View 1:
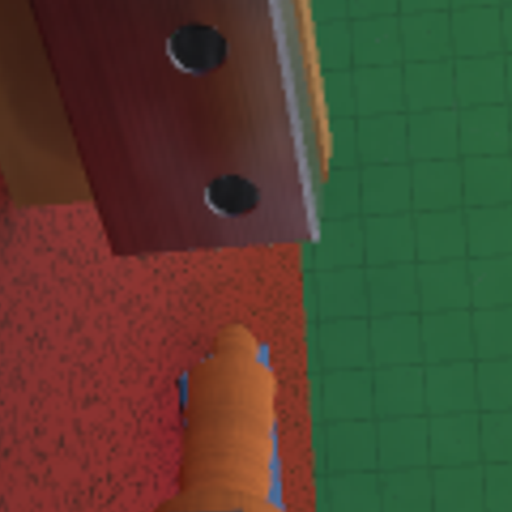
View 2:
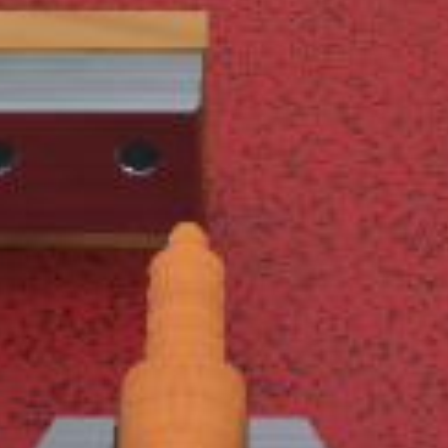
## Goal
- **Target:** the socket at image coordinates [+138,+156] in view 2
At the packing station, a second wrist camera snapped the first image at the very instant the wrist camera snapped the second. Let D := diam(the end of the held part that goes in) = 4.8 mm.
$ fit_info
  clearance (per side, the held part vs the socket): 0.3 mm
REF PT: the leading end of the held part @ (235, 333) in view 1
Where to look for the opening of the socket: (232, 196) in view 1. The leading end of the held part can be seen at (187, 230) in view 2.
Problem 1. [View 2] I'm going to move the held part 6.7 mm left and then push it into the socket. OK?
Yes. It's already straight, so go ahead.
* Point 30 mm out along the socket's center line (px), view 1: (213, 410)
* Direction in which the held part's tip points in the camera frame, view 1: [0.01, -0.75, 0.66]
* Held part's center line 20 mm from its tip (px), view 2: (184, 354)
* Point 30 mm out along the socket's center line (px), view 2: (125, 328)
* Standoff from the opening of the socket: 13.9 mm
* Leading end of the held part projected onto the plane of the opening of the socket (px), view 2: (189, 157)
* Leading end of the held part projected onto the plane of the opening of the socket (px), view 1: (242, 242)
